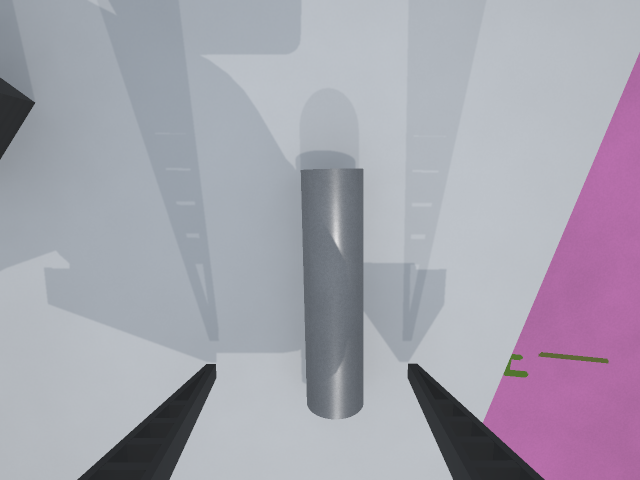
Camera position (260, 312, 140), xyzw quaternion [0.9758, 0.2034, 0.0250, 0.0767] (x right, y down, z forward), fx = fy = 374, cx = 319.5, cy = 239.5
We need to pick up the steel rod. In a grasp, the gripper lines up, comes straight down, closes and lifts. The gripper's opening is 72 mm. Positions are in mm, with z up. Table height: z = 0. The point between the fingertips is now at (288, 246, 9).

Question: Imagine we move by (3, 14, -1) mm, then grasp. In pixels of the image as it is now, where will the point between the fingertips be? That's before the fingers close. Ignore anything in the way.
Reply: (334, 339)

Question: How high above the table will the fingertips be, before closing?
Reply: 7 mm

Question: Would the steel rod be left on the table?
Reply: No.
